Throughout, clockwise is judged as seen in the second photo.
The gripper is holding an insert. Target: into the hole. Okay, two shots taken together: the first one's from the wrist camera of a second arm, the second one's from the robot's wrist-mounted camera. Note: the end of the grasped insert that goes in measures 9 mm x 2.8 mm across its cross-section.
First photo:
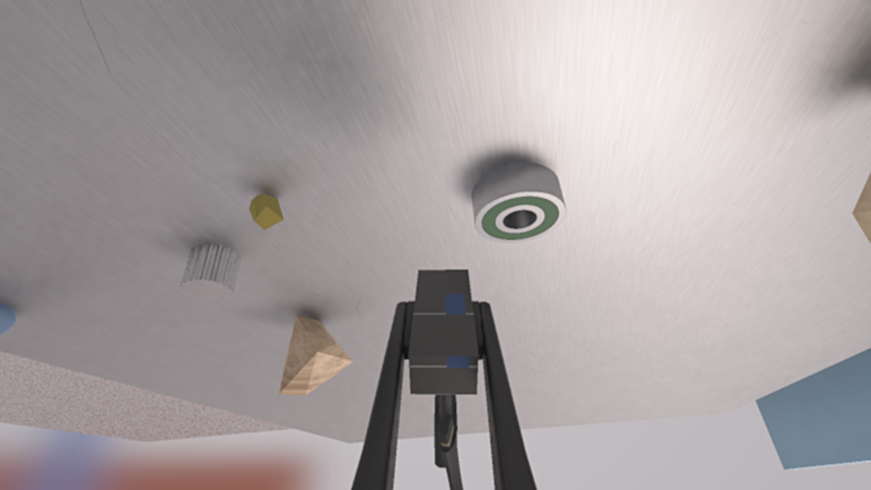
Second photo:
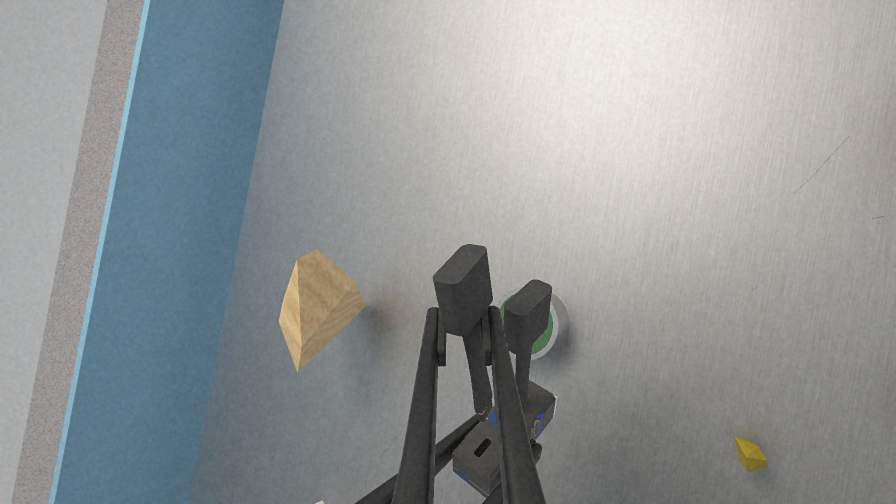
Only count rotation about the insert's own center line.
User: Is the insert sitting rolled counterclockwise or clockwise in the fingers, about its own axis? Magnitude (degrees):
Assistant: 29° clockwise
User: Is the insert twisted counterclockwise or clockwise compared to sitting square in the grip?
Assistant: Clockwise
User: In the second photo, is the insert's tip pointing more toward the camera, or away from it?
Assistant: Away
